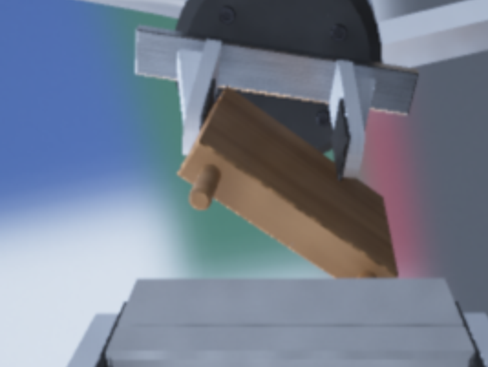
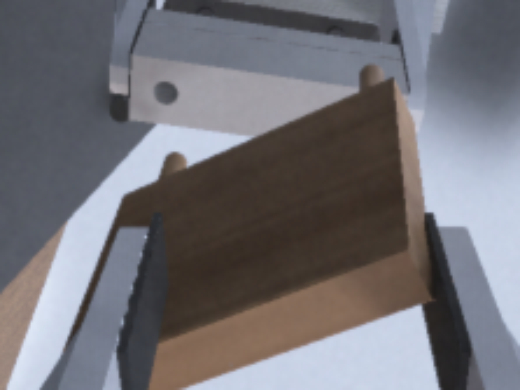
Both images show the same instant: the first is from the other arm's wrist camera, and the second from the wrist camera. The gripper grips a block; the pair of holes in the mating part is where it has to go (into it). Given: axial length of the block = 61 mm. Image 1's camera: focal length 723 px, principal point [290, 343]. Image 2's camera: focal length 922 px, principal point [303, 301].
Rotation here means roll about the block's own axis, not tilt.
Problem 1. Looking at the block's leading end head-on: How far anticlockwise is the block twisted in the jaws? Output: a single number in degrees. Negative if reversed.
-26.5
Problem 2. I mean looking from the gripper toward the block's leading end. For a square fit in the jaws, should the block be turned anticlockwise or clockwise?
Clockwise
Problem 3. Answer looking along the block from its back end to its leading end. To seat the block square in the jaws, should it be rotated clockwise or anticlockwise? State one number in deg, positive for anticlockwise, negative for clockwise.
-26.5
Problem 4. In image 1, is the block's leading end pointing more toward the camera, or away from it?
Toward
